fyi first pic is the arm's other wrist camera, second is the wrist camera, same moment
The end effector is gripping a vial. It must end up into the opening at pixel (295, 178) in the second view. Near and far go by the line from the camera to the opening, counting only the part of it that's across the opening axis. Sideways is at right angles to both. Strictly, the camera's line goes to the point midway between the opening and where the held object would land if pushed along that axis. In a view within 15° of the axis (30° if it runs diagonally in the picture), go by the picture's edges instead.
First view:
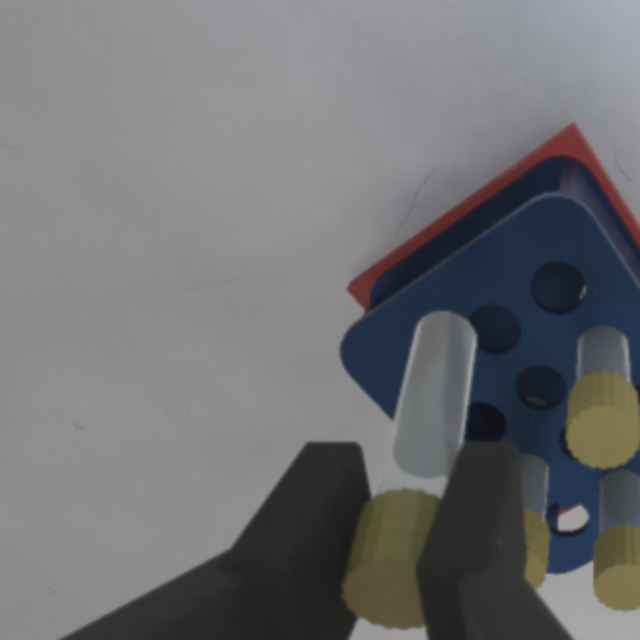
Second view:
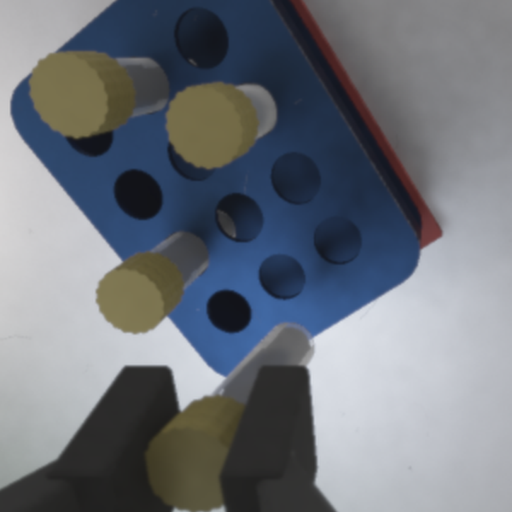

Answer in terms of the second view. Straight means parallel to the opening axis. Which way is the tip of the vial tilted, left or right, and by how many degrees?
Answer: Right, 2 degrees
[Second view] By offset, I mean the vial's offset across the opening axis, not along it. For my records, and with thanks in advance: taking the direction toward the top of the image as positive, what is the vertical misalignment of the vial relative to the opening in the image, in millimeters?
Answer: -34 mm
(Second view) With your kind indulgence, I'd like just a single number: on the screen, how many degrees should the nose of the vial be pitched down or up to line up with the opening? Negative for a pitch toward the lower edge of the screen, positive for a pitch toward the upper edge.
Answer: +5°
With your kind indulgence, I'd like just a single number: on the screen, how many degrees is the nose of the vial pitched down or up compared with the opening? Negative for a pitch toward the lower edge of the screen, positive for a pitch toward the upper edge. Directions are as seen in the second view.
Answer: -5°
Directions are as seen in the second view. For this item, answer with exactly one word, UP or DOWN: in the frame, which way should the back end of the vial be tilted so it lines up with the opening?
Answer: DOWN
